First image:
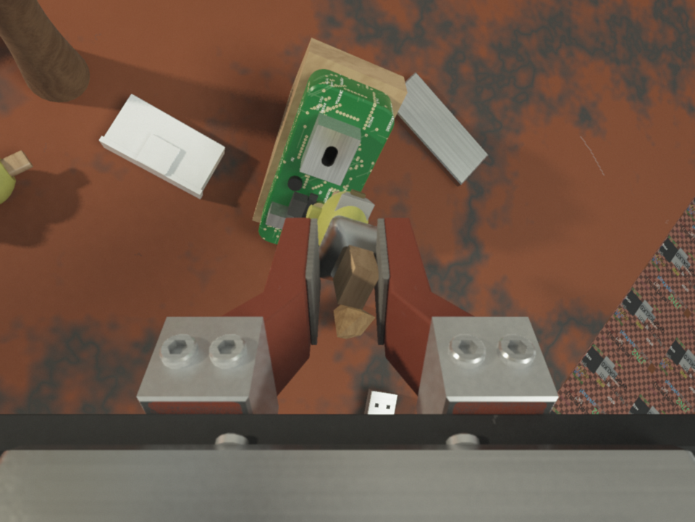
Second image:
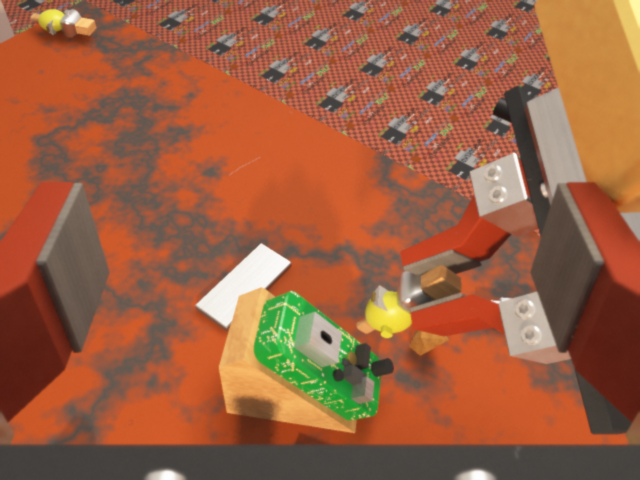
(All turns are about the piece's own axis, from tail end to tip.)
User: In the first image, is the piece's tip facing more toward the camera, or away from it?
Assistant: Away

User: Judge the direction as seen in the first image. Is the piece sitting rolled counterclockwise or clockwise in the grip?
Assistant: Clockwise

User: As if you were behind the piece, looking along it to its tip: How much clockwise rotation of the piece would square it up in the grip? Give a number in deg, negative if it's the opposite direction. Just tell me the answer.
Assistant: -23
